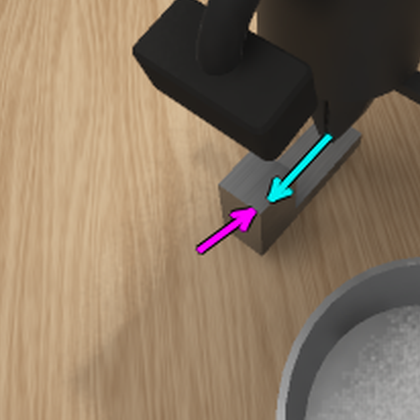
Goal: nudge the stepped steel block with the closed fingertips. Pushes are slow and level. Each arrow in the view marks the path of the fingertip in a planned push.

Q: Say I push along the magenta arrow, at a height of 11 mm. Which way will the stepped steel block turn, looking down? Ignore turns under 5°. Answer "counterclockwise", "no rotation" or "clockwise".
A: no rotation
